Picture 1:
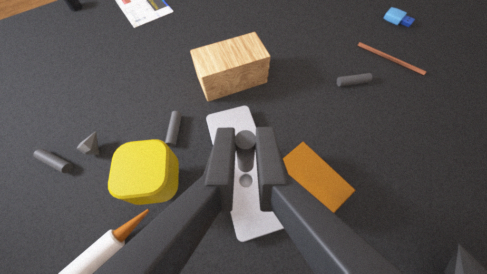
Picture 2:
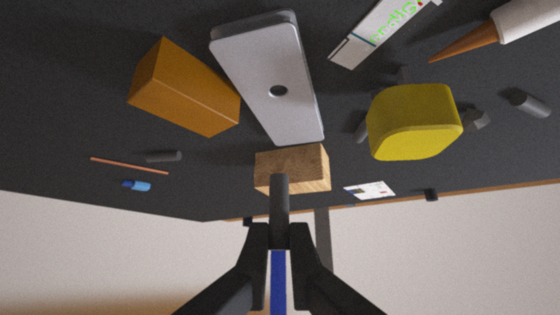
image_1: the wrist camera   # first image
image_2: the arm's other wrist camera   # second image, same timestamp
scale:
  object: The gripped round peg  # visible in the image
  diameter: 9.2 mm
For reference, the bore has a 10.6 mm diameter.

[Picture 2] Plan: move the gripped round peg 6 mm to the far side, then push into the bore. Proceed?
Yes. It's already straight, so go ahead.
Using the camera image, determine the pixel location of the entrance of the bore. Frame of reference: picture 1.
(246, 180)
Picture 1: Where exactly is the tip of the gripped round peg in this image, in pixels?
(245, 164)
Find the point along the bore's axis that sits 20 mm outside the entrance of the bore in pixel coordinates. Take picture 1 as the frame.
(246, 172)
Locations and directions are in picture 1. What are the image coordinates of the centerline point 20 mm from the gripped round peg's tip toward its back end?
(245, 150)
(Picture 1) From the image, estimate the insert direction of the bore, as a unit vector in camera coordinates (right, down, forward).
[0.01, 0.44, 0.90]
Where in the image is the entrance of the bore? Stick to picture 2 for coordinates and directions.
(278, 91)
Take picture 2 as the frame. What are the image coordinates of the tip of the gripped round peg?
(279, 176)
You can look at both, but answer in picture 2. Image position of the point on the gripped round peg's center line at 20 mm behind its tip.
(279, 219)
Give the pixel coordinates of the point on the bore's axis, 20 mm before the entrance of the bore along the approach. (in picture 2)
(278, 121)
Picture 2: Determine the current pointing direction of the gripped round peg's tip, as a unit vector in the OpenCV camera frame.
[0.00, -0.92, 0.39]
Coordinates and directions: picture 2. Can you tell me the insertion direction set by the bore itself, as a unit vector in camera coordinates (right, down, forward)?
[0.00, -0.92, 0.39]
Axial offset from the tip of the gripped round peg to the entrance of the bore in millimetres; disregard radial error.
53 mm
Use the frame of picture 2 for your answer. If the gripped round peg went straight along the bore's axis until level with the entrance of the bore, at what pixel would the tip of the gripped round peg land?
(279, 85)
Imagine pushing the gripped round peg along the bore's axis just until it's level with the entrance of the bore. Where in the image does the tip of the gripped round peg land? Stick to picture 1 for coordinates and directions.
(245, 186)
